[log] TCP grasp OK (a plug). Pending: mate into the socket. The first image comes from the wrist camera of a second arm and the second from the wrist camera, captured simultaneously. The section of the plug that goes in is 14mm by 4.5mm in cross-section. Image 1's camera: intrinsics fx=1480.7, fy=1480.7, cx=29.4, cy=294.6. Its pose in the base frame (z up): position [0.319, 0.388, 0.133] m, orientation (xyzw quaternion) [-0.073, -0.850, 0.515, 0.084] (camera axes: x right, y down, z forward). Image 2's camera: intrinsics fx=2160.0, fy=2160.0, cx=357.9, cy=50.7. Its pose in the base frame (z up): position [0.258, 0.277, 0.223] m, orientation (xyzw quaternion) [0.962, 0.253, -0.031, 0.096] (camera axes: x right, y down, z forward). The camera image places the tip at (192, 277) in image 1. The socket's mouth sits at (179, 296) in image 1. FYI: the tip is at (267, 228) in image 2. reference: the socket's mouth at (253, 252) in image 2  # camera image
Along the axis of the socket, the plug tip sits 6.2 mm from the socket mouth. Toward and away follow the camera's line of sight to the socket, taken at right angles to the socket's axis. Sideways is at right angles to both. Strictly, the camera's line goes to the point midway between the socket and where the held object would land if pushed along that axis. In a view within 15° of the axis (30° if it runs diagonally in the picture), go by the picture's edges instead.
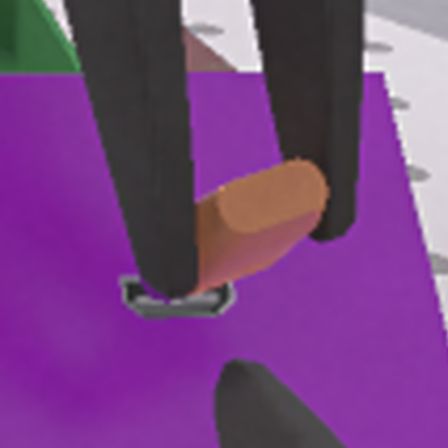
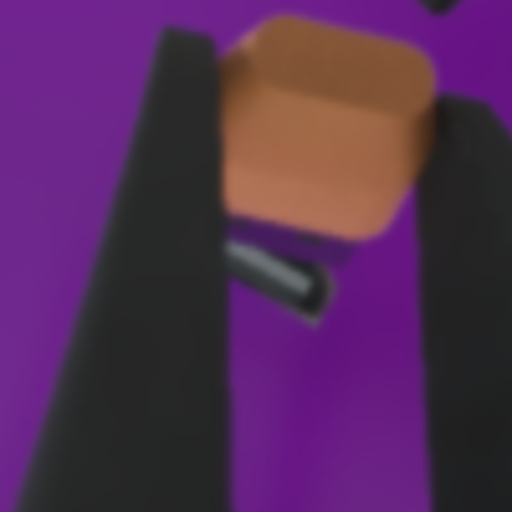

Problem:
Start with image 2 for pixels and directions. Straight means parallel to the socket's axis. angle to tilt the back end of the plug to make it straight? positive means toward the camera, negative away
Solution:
+5°

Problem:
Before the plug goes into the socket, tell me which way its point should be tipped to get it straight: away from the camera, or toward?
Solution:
Away

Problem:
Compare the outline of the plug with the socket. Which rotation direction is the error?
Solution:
Counterclockwise

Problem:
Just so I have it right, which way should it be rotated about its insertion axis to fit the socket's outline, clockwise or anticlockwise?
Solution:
Clockwise
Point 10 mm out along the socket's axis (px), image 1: (200, 265)
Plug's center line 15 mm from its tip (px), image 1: (232, 237)
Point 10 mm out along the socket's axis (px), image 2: (275, 212)
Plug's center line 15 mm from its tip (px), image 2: (305, 147)
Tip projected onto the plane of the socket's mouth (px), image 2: (253, 252)
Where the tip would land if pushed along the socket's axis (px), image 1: (179, 296)

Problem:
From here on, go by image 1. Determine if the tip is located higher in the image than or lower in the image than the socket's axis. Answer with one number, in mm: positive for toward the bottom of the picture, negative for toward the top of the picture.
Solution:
0.0
